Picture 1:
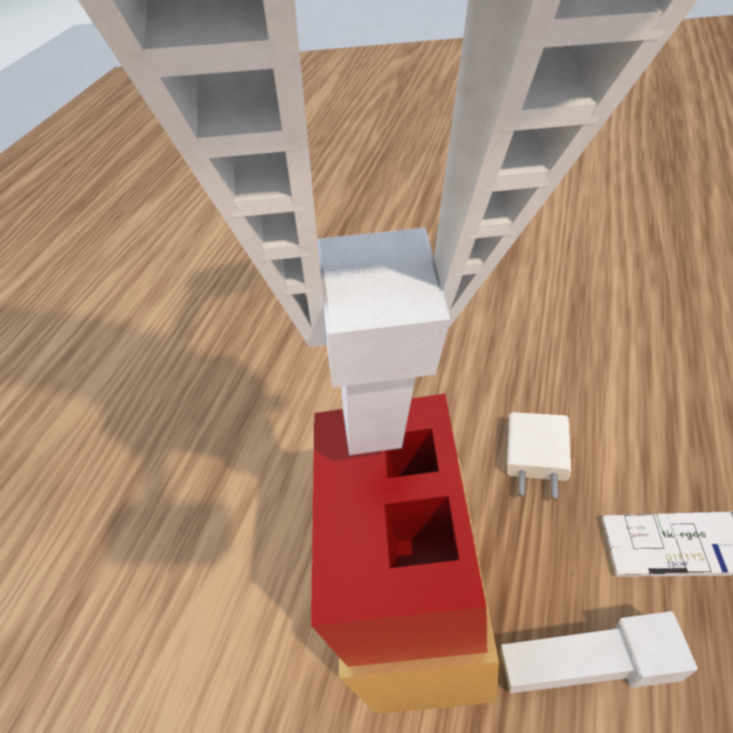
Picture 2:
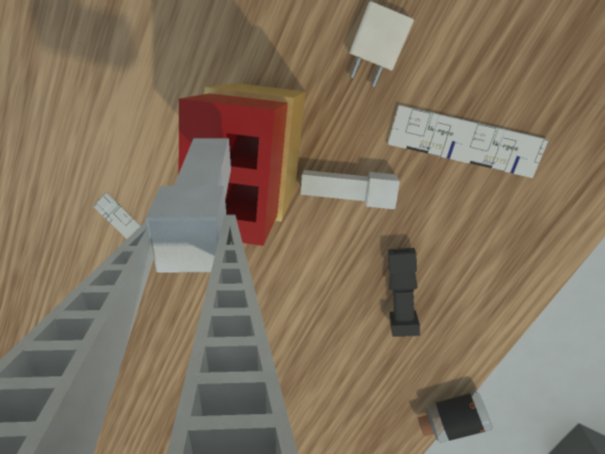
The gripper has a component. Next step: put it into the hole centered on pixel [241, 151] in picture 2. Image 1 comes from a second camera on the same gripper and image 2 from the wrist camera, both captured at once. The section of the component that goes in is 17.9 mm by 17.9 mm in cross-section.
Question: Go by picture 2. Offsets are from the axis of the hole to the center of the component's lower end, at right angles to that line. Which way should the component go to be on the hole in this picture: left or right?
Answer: right
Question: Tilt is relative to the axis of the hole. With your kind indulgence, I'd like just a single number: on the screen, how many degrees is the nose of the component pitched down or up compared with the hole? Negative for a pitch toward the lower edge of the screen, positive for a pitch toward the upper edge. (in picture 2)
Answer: +13°
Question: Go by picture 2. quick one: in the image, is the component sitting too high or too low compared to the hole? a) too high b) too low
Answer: a
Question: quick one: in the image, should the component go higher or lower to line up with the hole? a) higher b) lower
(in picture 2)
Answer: b
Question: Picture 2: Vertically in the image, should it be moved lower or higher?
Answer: Lower
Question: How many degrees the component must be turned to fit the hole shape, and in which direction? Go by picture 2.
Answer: 4° clockwise
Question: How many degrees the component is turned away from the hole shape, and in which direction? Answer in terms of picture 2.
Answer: 4° counterclockwise
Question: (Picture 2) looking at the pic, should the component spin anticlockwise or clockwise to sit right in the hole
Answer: clockwise
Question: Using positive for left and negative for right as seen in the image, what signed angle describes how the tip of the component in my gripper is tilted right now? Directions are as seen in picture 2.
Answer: 8°
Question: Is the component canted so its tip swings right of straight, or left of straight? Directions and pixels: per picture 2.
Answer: Left
